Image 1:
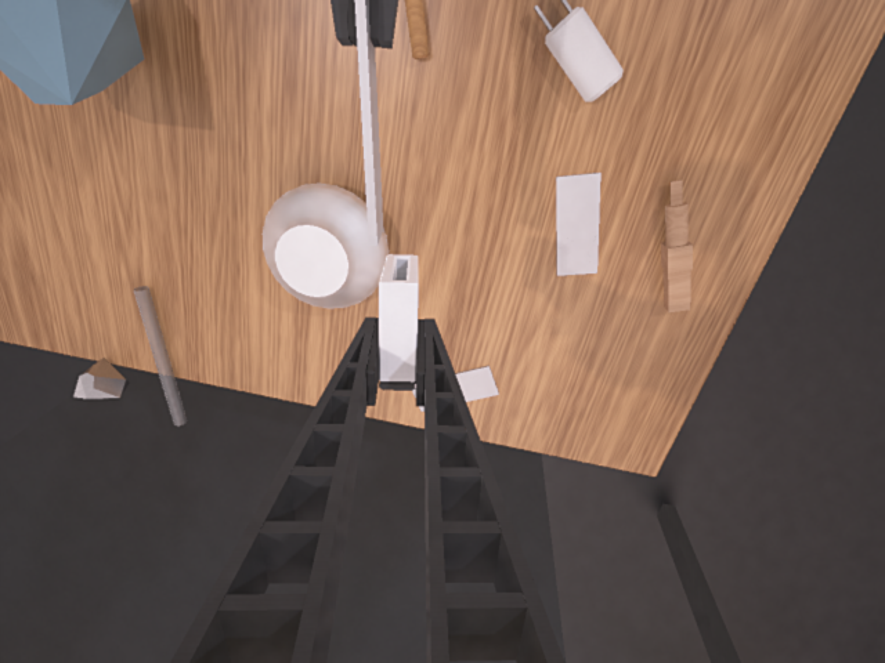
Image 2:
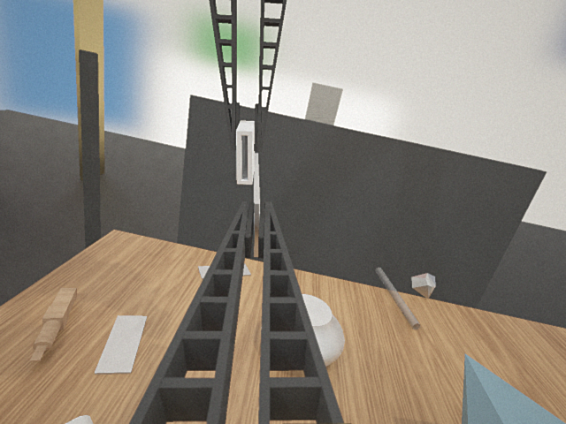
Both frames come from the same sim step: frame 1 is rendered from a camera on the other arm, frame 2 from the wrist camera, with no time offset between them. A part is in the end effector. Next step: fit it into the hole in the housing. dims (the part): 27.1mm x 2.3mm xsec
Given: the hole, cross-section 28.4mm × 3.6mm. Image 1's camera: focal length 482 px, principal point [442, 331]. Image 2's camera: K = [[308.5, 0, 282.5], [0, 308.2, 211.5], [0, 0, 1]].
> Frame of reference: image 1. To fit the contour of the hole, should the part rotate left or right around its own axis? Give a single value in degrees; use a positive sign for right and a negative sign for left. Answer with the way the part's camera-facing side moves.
-1
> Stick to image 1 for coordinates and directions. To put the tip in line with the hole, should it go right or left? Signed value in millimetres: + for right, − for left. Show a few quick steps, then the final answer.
Tip at [376, 237], hole at [401, 267]
Gap along the axis ≈ 6.9 mm
Pushed straight in, it lands at [377, 260]
Its miss has a component of 24.1 px left
Scale that way ≈ 3.44 px/mm
Offset = 24.1 / 3.44 = 7.0 mm
So: 7.0
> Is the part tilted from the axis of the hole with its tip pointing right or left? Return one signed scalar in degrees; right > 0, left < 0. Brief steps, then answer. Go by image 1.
Tip at [376, 237]
50 mm back along its center line: [366, 43]
If it were straight, that would be at [376, 43]
The difference has a component of 9.2 px left
At about 3.93 px/mm, that's 9.2 / 3.93 = 2.3 mm
Its tail end leans asin(2.3 / 50) = 3° that way, so its tip points right
So: 3
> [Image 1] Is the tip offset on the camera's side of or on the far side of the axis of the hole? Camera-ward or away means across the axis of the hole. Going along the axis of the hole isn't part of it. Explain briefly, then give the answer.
Image 1: tip at [376, 237], hole at [401, 267]
Image 2: tip at [255, 174], hole at [244, 158]
Let g be the gap along the axis, d the offset away from image 1's camera, and s the offset to the right in image 1
s ≈ -7.0 mm
In image 1 it looks 8.5 mm out along the axis: 0.97 g + 0.23 d + 0.01 s = 8.5
In image 2 it looks 7.6 mm out along the axis: 0.32 g + 0.91 d + 0.25 s = 7.6
Solving: g = 7.0 mm, d = 7.8 mm
So: far side
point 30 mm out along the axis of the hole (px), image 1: [402, 155]
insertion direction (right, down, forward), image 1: [-0.04, 0.93, 0.35]
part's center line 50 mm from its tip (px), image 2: [256, 213]
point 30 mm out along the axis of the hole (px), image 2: [240, 176]
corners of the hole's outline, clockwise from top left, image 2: [241, 135], [247, 136], [247, 180], [241, 179]
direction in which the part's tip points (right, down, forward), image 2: [-0.08, -0.47, 0.88]
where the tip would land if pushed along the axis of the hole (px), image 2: [256, 170]
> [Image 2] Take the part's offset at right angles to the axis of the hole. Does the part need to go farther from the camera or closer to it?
Closer to the camera, by 6.3 mm.
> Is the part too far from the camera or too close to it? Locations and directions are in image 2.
Too far from the camera, by 6.3 mm.
